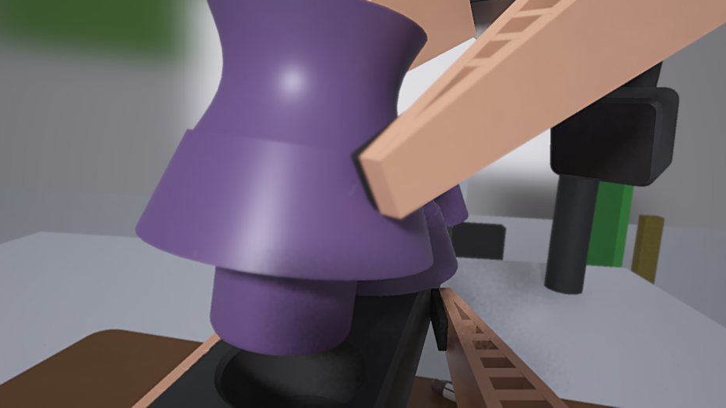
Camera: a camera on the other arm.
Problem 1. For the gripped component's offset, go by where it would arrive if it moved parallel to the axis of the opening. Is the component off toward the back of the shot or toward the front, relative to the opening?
Toward the back

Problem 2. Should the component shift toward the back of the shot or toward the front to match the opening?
Toward the front

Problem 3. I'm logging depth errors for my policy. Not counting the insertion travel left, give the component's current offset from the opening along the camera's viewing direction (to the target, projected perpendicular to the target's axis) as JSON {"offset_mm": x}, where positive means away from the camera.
{"offset_mm": 1.4}

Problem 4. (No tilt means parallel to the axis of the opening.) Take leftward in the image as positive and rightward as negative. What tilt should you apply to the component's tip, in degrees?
-9°

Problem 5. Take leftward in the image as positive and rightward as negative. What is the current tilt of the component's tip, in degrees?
9°

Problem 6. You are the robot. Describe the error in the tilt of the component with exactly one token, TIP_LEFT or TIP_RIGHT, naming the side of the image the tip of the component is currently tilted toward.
TIP_LEFT

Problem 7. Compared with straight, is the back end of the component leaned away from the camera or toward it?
Away from the camera

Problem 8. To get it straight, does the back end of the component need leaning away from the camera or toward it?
Toward the camera

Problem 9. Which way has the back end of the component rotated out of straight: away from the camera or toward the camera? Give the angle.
Away from the camera, 7°

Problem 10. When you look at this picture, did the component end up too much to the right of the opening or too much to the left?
left
